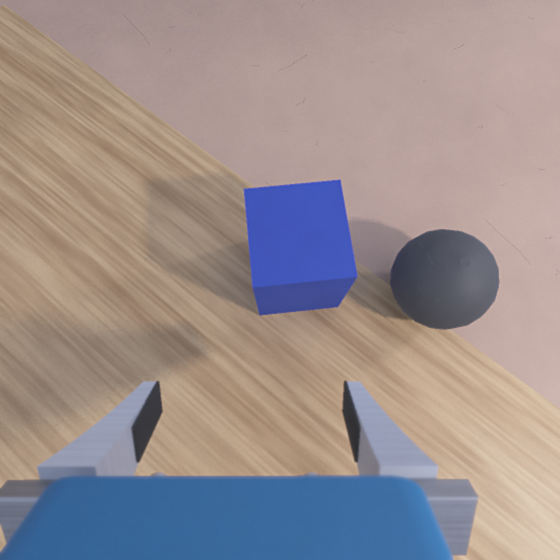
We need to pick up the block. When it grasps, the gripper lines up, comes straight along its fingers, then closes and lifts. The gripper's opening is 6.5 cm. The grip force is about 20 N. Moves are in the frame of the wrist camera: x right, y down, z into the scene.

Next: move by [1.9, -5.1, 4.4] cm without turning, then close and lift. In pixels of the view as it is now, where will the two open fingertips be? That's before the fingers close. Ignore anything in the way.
[230, 259] and [368, 259]

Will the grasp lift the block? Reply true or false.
true
